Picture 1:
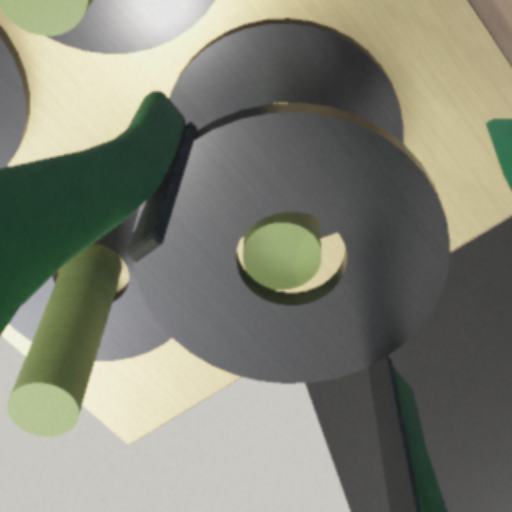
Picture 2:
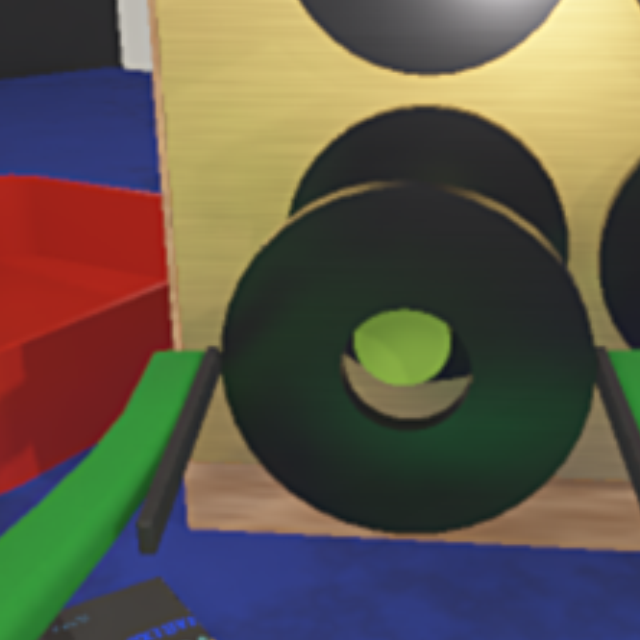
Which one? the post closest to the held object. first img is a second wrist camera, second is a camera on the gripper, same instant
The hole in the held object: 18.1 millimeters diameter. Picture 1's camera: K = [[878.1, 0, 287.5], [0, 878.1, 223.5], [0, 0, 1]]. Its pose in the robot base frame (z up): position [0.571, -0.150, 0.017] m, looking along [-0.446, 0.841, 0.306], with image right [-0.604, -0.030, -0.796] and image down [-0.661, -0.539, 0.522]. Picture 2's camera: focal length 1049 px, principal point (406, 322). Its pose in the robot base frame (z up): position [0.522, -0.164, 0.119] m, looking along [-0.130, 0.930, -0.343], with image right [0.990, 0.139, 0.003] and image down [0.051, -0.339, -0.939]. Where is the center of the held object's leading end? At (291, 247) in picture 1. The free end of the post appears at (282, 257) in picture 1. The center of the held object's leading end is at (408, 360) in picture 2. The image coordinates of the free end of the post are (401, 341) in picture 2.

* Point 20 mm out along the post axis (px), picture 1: (281, 328)
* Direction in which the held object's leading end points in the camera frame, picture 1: [0.00, -0.49, 0.87]
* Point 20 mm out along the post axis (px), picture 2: (386, 399)
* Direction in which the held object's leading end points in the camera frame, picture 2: [0.08, -0.35, 0.93]
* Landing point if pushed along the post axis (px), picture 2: (408, 359)
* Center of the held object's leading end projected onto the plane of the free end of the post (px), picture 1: (291, 245)

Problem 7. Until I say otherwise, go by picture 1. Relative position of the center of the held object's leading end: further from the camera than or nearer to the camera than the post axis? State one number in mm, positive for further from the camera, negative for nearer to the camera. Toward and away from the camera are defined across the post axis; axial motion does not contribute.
-2.4

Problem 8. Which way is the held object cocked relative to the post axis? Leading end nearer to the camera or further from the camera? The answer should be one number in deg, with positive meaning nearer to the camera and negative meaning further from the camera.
-0.9

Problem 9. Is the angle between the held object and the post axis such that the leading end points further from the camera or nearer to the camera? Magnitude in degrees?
Further, 0.9 deg

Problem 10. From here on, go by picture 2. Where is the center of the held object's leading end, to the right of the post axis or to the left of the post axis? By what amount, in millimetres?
Right, 1.5 mm

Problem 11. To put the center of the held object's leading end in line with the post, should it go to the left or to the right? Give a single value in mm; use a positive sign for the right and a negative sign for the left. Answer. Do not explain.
-1.5
